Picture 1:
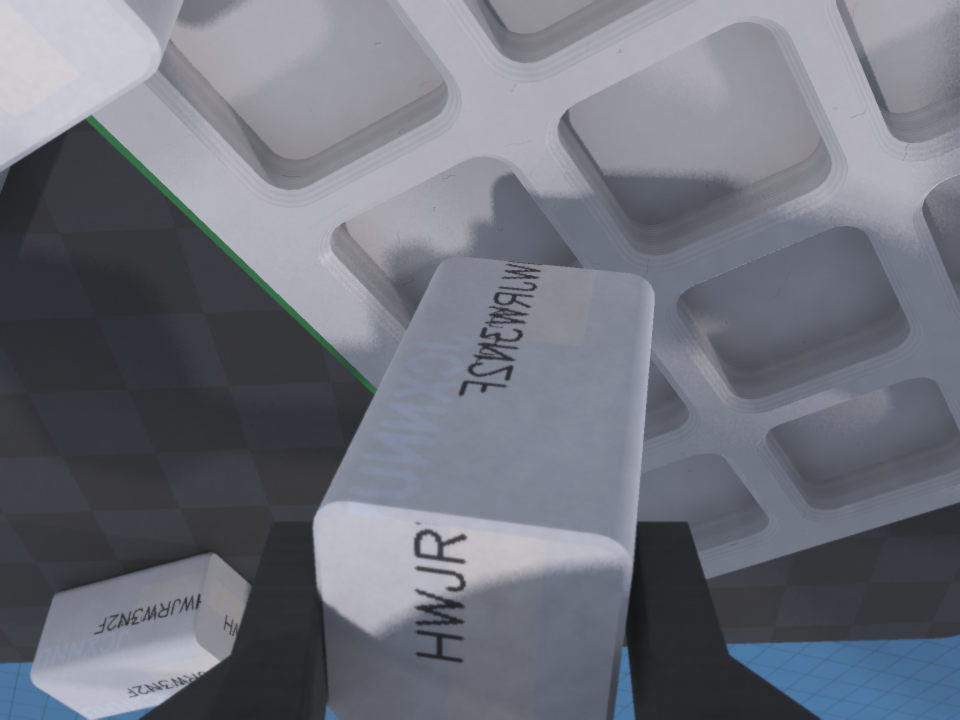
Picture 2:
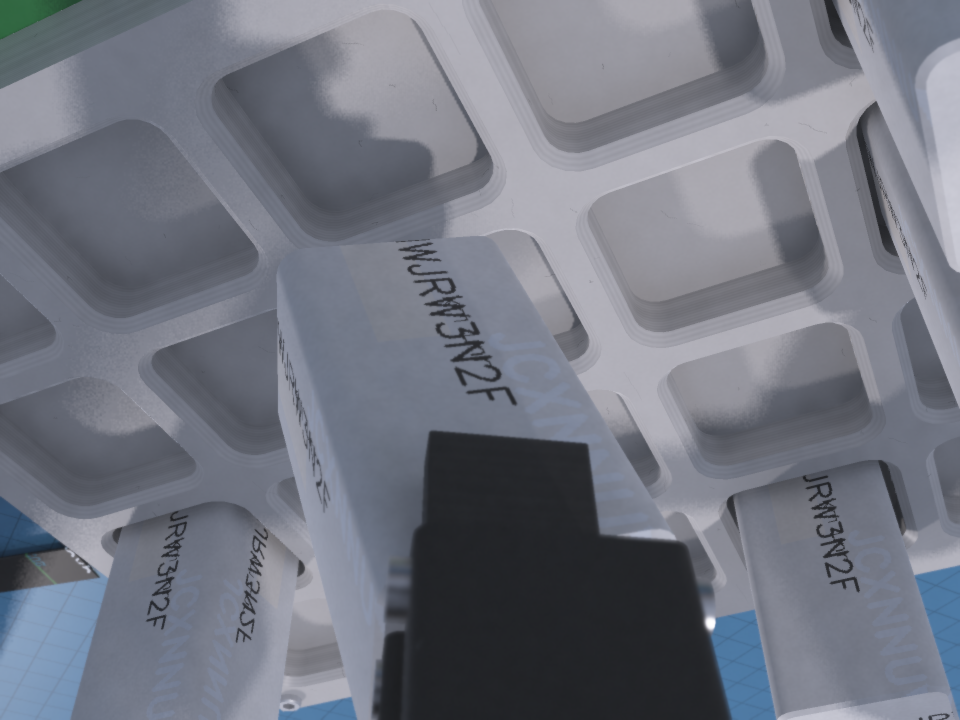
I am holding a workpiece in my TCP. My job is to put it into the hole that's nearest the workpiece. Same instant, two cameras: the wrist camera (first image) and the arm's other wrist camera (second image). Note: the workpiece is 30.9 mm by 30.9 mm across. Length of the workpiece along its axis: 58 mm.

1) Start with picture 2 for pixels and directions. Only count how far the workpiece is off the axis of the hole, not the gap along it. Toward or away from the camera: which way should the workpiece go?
Toward the camera
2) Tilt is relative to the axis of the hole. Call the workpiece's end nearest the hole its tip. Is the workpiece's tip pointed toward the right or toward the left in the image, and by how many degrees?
Toward the left, 16°
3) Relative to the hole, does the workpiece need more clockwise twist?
No.
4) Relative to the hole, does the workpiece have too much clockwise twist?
Yes.
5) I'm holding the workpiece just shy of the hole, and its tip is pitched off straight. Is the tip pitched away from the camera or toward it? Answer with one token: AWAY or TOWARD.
AWAY
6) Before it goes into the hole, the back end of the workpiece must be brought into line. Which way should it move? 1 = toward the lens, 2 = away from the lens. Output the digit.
2
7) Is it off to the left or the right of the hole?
right
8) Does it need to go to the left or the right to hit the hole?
left
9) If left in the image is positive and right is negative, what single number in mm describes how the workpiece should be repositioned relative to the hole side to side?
+7.3 mm
